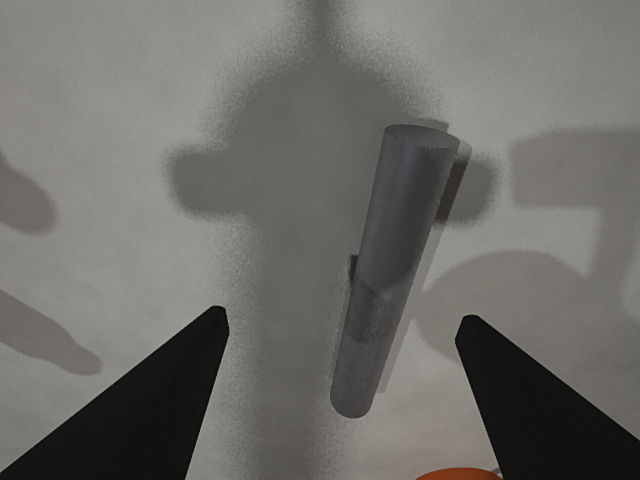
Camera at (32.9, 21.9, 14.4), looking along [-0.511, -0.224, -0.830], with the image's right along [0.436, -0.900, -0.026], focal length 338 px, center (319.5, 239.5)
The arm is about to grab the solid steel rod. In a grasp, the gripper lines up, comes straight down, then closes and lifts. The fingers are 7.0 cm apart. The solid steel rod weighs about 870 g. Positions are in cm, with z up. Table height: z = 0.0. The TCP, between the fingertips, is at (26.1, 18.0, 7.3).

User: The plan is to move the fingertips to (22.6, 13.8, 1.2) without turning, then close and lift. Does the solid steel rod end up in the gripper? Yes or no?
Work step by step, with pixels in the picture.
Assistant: Open fingertips: (313, 300) and (445, 304)
Their height above the table: 1.2 cm
Way in: clear.
The fingers overlap it by 1.6 cm from their tips.
Width at the pads: 2.8 cm
Once gripped, the pads press on it head-on.
Weight: about 870 g
Center of mass: (376, 302), 0.2 cm horizontally from the middle of where it's gripped
The pads can hold that.
Answer: Yes
